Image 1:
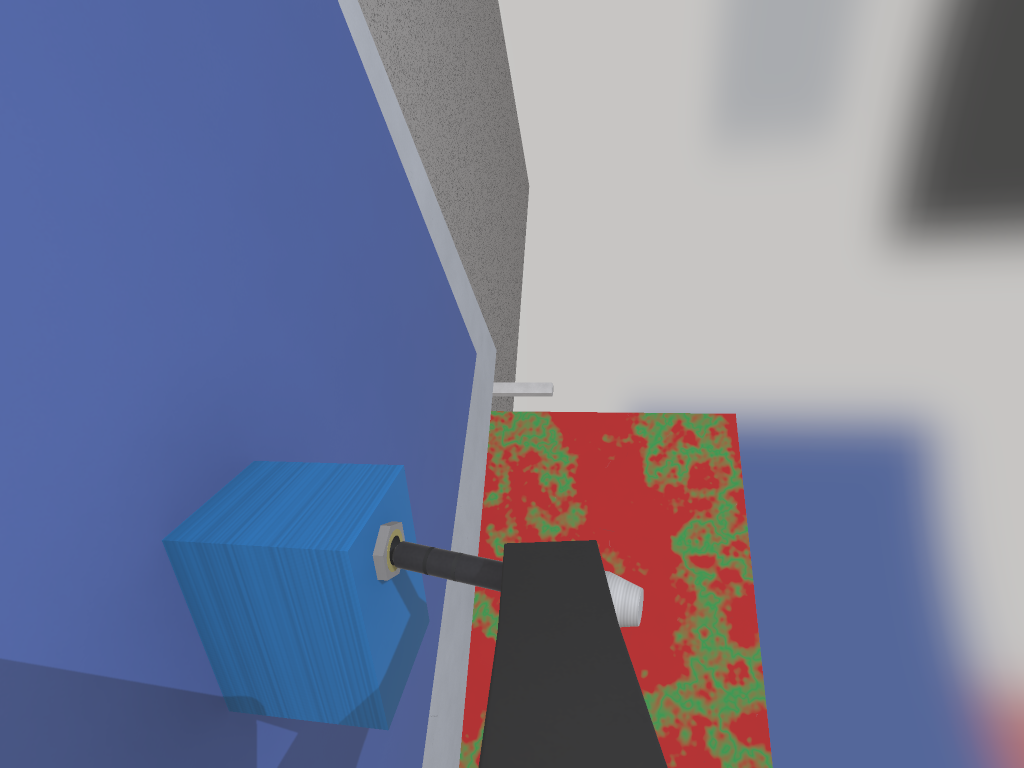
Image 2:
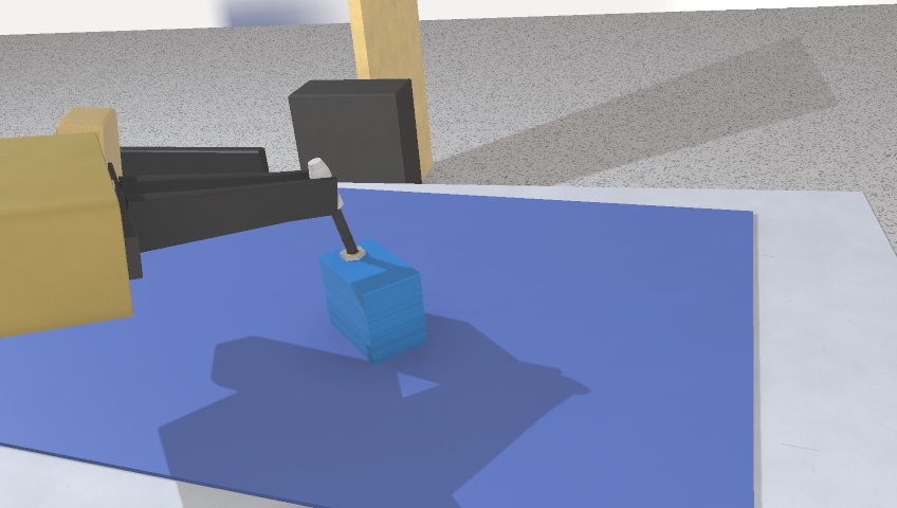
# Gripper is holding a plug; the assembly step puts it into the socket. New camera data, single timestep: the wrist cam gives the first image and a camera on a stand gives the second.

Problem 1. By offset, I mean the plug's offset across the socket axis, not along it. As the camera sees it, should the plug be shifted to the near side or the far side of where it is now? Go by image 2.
the far side

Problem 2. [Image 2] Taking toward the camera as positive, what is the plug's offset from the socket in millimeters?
1 mm

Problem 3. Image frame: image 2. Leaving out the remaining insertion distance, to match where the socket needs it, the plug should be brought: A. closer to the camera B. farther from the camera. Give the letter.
B

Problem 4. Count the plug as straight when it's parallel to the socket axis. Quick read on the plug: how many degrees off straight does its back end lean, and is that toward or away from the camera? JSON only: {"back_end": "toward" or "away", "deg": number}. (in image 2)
{"back_end": "toward", "deg": 4}

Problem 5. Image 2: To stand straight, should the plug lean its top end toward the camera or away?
away

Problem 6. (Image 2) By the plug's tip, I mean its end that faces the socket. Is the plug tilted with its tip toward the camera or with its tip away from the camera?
It's tilted 4° with its tip away from the camera.

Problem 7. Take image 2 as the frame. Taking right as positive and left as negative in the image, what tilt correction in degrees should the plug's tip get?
-12°

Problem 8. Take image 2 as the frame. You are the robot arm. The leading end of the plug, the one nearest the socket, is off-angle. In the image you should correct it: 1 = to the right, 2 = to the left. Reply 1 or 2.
2

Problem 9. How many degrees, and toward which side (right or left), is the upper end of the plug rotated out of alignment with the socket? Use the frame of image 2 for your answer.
12° to the left
